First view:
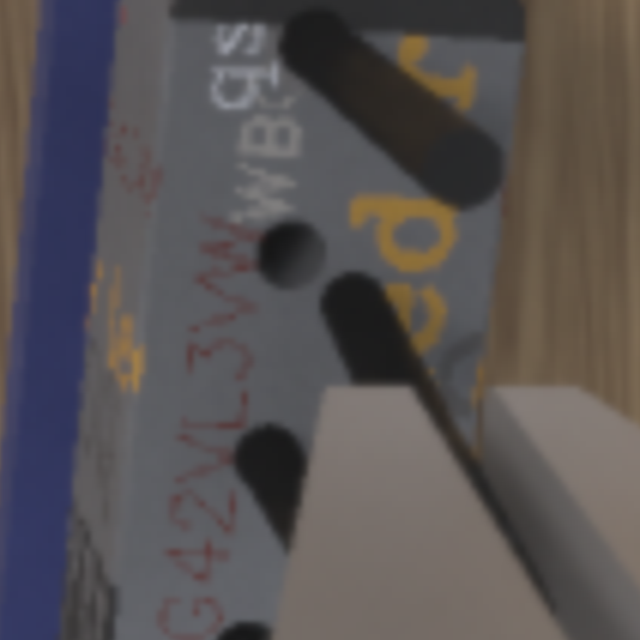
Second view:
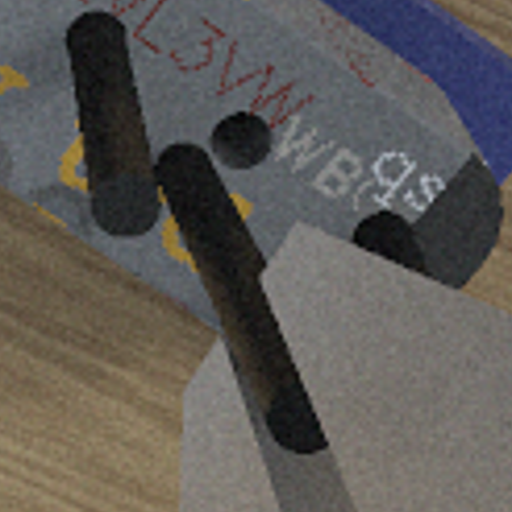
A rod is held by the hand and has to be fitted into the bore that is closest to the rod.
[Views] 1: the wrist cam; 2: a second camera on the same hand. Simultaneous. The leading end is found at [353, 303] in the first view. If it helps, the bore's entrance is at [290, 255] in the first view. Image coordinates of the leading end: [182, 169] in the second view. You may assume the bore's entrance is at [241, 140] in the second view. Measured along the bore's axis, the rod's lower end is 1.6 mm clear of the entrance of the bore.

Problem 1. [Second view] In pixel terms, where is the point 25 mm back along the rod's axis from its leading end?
[228, 261]

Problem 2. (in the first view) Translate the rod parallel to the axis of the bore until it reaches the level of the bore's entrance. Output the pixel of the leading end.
[347, 297]

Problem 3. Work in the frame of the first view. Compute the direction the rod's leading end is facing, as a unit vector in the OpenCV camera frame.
[0.00, -0.26, 0.97]

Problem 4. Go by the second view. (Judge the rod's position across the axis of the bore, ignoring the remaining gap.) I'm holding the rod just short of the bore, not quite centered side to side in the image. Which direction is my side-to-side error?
Leftward.

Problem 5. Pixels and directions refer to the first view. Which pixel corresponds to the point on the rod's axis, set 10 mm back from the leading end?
[374, 346]

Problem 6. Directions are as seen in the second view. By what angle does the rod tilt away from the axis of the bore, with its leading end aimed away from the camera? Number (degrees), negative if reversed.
4

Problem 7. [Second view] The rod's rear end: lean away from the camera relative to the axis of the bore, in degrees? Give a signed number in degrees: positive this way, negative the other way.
-4

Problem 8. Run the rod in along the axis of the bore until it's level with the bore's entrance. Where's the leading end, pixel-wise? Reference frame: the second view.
[181, 162]

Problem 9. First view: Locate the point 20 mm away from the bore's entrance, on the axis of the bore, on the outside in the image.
[359, 336]

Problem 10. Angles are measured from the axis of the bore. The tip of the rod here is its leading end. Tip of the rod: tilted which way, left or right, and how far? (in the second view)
4° to the left

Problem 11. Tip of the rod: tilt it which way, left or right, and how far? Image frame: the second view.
4° to the right

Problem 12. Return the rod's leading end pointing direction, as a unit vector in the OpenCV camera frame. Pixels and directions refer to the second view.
[0.00, -0.26, 0.97]

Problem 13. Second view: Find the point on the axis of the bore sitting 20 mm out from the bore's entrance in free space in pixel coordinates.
[271, 230]

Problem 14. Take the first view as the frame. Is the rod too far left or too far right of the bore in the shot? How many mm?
Right, 4.1 mm

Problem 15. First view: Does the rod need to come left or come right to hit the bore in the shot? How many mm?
Left, 4.1 mm
